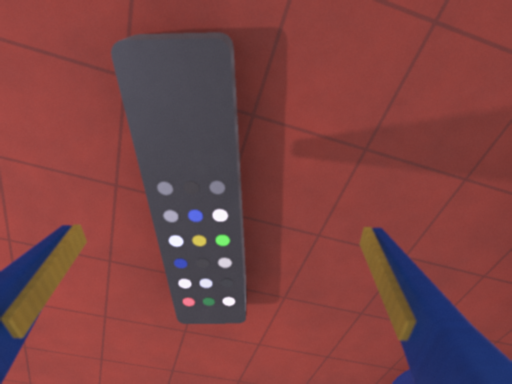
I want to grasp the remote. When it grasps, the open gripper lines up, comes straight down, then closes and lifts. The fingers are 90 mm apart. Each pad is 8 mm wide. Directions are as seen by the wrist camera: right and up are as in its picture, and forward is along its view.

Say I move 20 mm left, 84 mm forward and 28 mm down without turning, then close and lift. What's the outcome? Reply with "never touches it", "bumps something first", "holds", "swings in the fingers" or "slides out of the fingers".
holds
